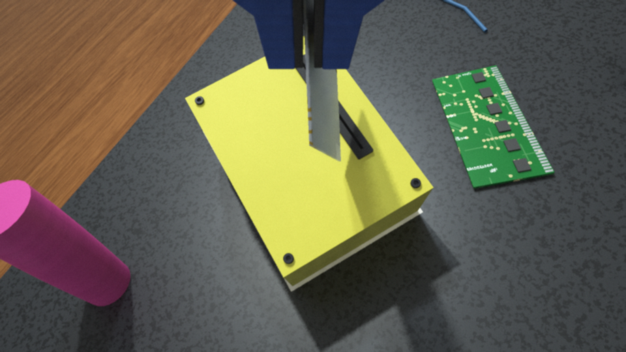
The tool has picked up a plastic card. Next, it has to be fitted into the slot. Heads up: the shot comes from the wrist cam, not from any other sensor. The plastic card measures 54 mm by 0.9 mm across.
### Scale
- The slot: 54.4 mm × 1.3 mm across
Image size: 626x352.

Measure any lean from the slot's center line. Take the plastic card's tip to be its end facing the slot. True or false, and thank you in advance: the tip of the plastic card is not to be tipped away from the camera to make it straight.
True
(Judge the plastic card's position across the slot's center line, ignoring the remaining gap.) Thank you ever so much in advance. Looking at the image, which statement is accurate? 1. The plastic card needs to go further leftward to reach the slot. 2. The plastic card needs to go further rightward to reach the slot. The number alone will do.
1
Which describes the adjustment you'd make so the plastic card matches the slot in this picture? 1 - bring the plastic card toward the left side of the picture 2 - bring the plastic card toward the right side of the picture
1
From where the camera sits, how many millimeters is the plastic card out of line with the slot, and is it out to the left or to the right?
3.0 mm, to the right
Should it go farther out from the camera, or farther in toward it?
Farther out from the camera, 5.2 mm.
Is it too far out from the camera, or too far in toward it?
Too far in toward the camera, 5.2 mm.
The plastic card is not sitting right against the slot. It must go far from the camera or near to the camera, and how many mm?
Far from the camera, by 5.2 mm.
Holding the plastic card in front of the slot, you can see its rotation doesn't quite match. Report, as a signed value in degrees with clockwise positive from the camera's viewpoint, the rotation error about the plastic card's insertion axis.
+30 degrees
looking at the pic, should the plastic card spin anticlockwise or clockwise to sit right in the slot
anticlockwise
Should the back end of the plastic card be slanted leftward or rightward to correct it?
It should be slanted rightward.
